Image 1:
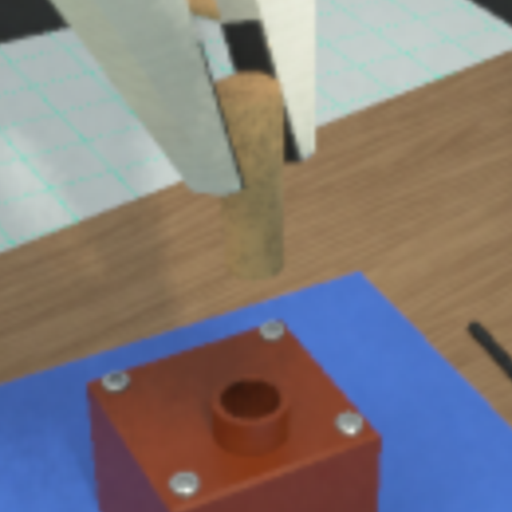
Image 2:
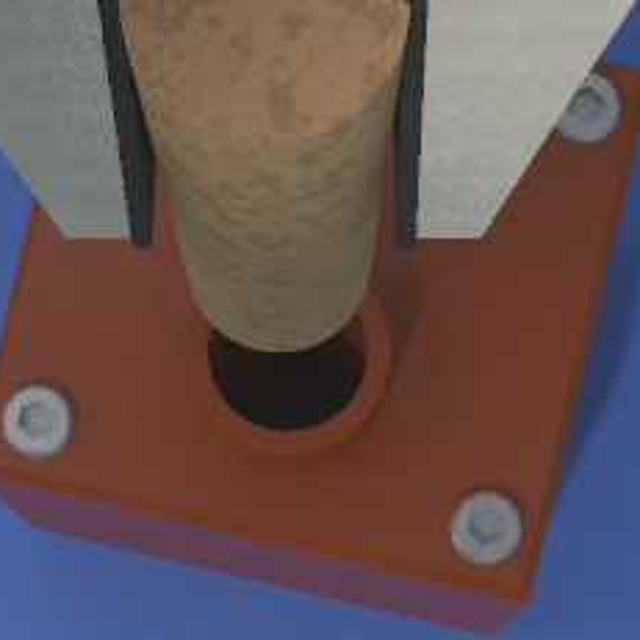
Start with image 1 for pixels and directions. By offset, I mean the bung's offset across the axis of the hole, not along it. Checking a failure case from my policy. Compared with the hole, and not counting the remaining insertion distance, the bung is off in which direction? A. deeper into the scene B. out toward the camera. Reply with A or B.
B
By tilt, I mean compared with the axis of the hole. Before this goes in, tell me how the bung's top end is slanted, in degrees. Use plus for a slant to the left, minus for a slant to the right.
+2°
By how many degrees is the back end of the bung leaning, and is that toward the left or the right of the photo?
2°, toward the left.
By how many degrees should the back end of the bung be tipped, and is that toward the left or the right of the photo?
2°, toward the right.
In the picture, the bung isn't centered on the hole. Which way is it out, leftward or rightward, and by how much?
Rightward, 1.3 mm
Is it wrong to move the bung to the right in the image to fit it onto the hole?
Yes
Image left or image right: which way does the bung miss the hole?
Image right
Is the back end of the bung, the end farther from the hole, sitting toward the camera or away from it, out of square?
Away from it
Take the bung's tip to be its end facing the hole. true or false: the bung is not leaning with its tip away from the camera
true
